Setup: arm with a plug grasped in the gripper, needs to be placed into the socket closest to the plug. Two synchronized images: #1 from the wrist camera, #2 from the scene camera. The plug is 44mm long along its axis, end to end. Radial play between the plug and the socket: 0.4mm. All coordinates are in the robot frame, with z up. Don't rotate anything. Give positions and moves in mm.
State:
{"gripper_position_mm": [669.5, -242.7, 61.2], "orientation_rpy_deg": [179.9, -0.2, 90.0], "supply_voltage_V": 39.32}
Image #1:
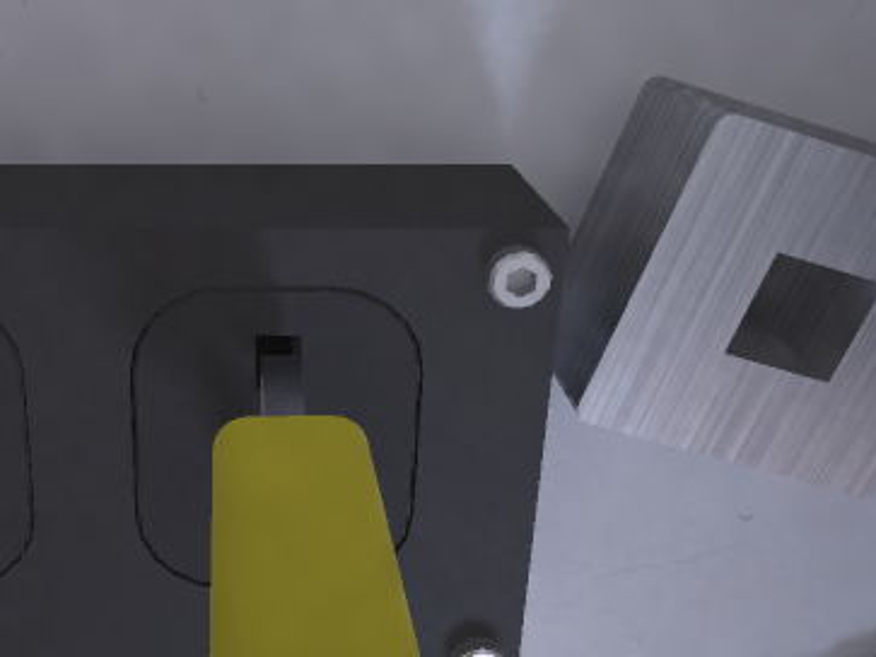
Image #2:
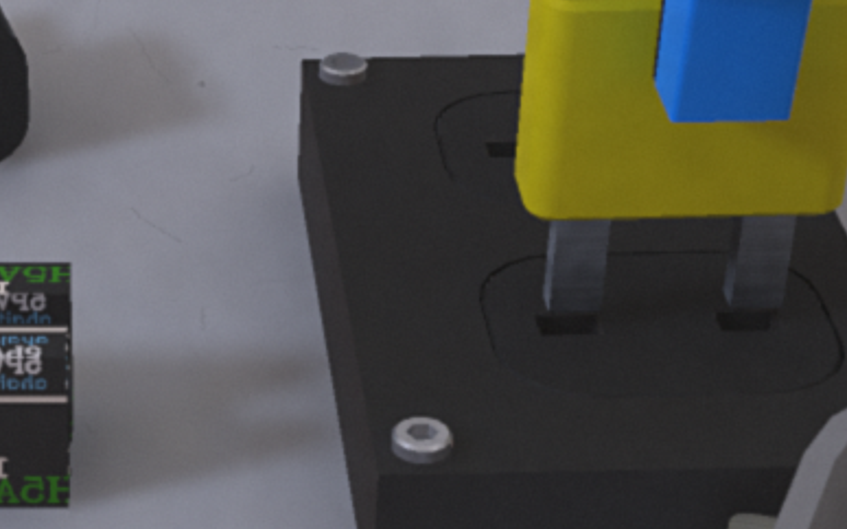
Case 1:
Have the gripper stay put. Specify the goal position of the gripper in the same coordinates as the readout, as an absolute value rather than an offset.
[669.5, -242.7, 61.2]

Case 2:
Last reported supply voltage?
39.32 V

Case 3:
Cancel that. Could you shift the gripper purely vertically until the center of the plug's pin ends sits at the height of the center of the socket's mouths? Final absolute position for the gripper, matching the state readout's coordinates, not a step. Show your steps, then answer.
Now at [669.5, -242.7, 61.2]
Move by [0.0, 0.0, -2.4]
x: 669.5 + 0.0 = 669.5
y: -242.7 + 0.0 = -242.7
z: 61.2 - 2.4 = 58.8
Answer: [669.5, -242.7, 58.8]
